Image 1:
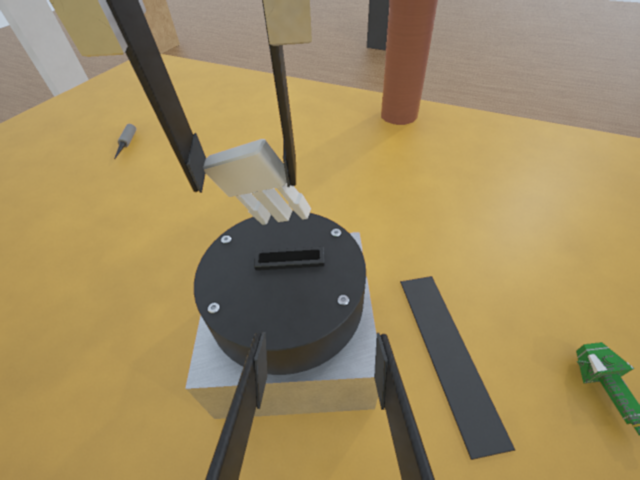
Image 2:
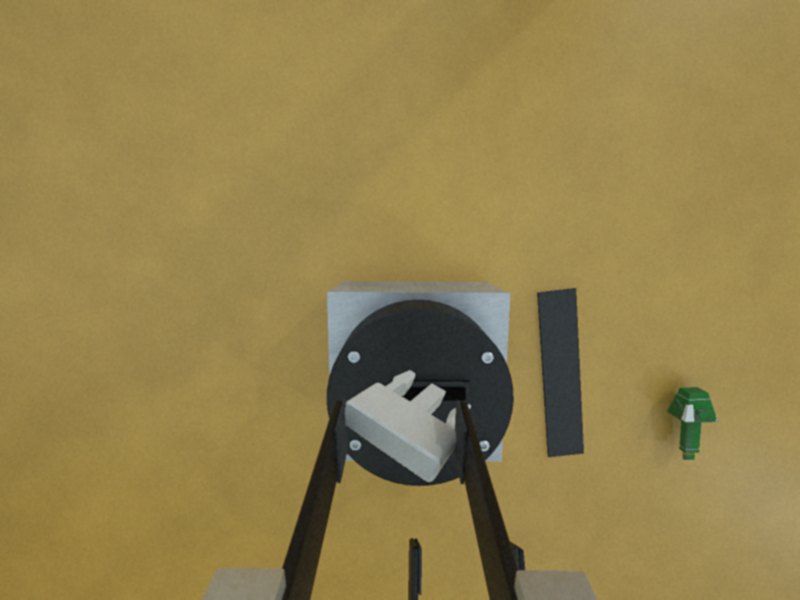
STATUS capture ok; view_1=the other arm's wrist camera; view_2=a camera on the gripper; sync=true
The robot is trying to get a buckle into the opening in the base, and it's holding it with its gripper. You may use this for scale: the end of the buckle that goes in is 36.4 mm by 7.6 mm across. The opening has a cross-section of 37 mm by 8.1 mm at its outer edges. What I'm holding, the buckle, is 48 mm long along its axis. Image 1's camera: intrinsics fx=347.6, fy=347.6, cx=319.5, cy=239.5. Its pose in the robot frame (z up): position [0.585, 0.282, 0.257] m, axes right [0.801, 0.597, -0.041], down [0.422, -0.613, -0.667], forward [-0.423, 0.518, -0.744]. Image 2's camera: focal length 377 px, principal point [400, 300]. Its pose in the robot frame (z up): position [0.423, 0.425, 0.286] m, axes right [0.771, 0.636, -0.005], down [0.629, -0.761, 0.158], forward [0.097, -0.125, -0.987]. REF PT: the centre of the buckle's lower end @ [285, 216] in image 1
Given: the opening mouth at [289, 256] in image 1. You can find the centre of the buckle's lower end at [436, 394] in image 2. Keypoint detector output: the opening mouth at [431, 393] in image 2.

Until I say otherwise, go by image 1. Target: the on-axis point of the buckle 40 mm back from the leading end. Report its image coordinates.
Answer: [241, 165]
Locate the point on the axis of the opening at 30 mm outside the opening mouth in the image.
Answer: [283, 220]
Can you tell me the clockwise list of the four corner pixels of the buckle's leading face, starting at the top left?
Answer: [266, 214], [311, 207], [307, 218], [262, 224]
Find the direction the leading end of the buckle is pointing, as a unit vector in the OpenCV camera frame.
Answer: [0.48, 0.58, 0.65]
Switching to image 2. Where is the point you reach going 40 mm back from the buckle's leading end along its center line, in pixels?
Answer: [396, 430]
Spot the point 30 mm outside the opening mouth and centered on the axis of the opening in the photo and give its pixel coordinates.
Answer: [436, 420]
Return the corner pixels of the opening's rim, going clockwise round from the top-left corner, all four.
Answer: [396, 386], [466, 386], [465, 401], [396, 400]
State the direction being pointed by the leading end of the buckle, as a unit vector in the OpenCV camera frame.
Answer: [0.45, -0.12, 0.88]
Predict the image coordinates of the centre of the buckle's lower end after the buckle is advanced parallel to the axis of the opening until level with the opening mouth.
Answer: [432, 376]
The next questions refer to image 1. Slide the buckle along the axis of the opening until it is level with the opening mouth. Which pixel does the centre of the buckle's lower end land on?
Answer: [290, 243]
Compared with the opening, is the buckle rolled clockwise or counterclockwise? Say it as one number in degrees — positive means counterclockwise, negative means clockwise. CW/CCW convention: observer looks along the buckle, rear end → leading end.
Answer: -21
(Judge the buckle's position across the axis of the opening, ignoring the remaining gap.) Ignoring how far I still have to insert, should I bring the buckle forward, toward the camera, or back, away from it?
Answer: I should bring it forward.
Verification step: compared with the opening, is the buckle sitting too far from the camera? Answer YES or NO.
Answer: YES
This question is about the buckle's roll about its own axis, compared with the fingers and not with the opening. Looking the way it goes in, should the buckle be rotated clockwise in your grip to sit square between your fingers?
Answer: No
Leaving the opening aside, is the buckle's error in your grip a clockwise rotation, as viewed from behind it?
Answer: Yes
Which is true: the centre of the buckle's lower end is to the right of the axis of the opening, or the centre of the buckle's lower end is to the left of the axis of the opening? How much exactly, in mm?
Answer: right, 1.7 mm
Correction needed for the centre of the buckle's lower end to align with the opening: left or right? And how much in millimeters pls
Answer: left, 1.7 mm
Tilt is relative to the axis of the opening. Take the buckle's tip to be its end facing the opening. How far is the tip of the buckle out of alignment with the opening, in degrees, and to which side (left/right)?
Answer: 26 degrees, right
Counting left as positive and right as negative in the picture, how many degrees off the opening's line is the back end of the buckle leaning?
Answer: 26°
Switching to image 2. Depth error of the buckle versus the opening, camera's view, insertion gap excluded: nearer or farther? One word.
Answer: nearer
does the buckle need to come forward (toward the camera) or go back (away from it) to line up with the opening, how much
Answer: back, 9.6 mm
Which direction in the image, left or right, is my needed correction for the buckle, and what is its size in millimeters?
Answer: Left, 2.4 mm
